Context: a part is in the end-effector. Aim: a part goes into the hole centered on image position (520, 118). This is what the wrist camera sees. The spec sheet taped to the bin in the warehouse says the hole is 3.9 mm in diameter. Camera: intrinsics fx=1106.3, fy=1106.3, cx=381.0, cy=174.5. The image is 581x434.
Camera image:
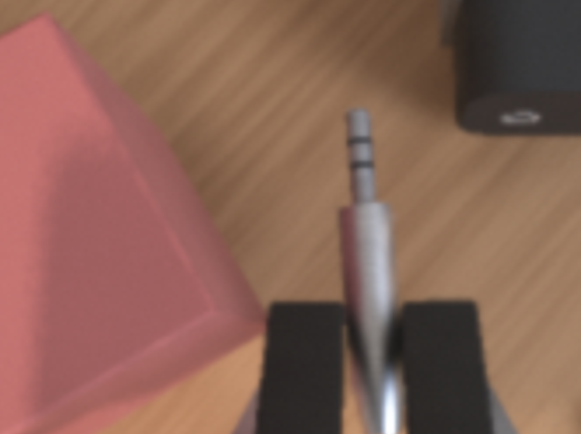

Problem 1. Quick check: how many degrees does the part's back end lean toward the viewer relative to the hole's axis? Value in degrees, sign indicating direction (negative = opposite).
0.1
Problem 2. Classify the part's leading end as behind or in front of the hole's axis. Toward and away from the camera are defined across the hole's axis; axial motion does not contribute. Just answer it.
In front
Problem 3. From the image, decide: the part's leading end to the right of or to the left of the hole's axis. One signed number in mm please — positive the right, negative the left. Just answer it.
-23.9
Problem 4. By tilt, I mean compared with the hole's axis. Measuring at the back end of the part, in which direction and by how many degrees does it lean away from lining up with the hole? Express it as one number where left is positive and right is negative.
-3.9°
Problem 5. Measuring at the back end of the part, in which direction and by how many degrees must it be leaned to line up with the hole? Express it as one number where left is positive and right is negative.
+3.9°
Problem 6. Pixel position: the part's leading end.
(357, 110)
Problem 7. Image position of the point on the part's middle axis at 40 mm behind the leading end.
(379, 396)
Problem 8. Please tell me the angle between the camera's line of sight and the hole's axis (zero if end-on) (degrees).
78.0°
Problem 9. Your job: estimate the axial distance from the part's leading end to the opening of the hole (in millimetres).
1.2 mm
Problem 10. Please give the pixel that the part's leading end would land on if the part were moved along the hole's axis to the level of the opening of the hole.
(357, 101)
